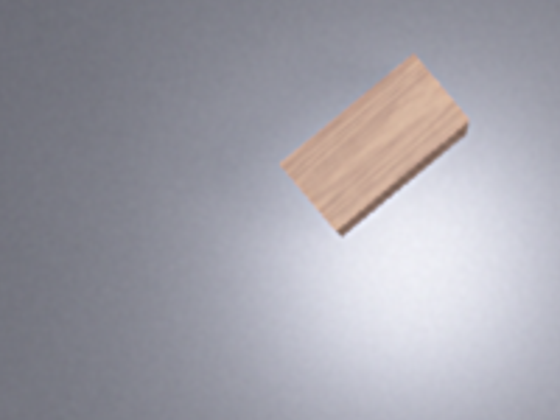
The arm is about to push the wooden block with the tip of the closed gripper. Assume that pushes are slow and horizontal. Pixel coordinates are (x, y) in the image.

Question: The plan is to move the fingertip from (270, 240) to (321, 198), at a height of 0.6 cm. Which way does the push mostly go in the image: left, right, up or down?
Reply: right

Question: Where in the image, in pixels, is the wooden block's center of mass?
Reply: (376, 148)

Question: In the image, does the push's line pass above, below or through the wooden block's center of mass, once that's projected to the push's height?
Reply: Through it

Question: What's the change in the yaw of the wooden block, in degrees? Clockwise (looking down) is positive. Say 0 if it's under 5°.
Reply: 0
